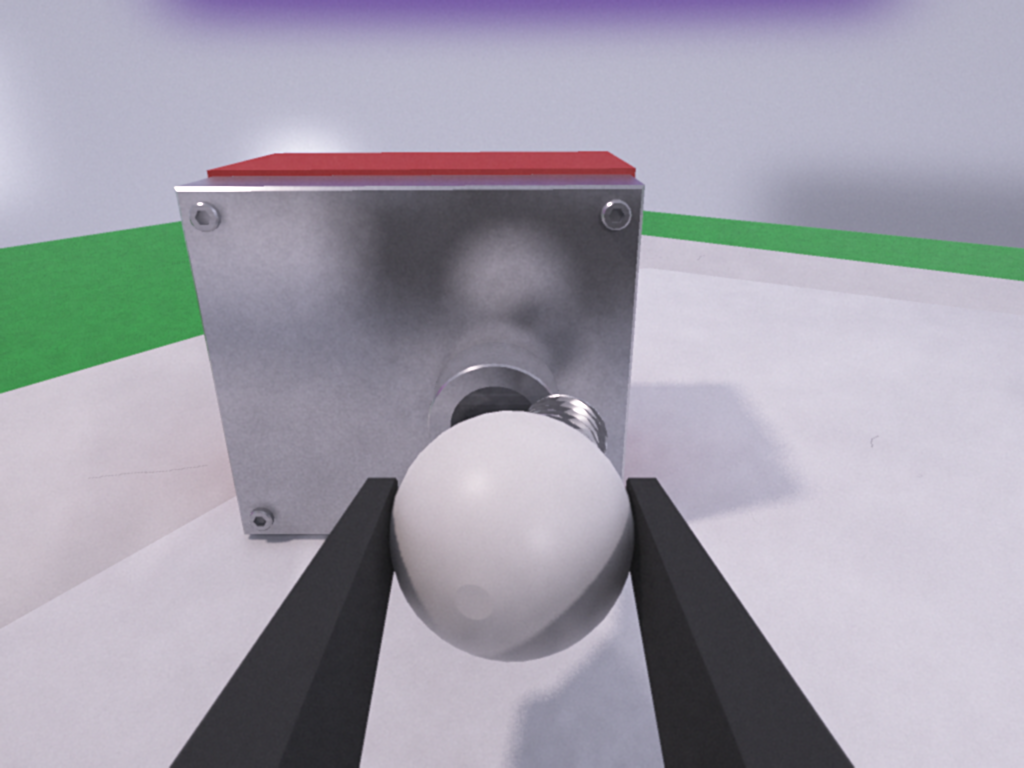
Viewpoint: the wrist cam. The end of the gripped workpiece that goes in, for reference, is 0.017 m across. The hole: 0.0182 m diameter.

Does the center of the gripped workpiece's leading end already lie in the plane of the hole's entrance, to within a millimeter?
no
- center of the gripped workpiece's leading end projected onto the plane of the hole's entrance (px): (561, 412)
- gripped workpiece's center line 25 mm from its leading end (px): (532, 492)

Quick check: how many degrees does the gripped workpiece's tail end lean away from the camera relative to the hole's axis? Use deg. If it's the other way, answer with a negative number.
-7
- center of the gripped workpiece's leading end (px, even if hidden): (564, 434)
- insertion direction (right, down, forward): [0.00, -0.40, 0.92]
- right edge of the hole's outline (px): (539, 425)
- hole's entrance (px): (495, 427)
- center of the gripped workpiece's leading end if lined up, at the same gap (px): (493, 450)

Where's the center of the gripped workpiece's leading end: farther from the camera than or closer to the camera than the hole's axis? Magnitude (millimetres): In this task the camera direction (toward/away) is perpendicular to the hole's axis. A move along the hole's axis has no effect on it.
2.6 mm closer

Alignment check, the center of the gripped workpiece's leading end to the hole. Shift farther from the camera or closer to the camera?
farther

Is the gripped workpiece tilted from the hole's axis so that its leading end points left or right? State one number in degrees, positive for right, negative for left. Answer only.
15

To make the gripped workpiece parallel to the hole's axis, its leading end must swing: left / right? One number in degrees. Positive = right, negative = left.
-15
